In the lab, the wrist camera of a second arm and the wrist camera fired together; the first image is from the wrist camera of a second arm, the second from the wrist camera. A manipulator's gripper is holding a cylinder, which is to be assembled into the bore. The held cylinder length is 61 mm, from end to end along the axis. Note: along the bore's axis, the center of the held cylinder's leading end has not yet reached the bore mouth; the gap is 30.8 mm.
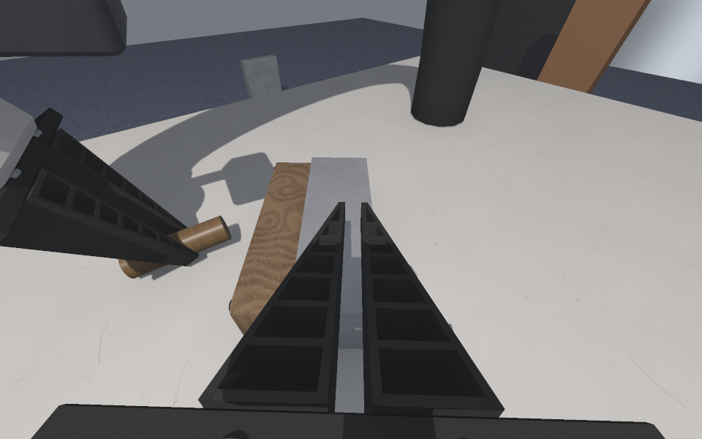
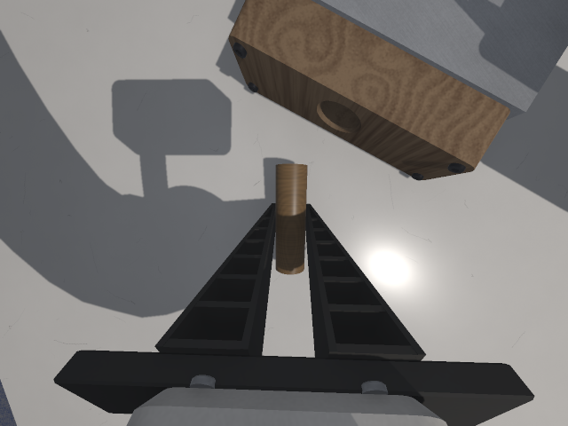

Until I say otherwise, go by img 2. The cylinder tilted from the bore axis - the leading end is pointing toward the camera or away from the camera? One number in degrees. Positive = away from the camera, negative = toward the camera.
-5
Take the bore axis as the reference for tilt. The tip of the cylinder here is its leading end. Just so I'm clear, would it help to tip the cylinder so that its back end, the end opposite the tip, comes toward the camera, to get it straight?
Yes
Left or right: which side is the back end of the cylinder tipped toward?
Right
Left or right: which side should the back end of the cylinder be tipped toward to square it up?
Left
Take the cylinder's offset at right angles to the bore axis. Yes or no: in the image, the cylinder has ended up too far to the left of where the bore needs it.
Yes
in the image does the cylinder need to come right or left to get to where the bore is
right
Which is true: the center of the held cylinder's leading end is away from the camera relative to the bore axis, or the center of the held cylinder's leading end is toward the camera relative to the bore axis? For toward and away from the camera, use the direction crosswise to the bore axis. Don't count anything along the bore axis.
away
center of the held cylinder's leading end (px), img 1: (225, 227)
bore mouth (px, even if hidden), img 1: (266, 233)
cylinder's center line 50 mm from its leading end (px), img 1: (147, 258)
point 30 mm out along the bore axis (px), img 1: (219, 233)
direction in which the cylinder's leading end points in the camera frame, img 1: [0.88, -0.39, 0.27]
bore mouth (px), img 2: (338, 118)
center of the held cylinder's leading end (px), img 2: (291, 165)
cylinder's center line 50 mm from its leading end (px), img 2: (290, 251)
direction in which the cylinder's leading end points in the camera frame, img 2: [0.01, -0.98, -0.19]
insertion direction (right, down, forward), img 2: [0.47, -0.88, -0.09]
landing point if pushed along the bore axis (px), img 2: (318, 113)
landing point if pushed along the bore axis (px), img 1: (270, 227)
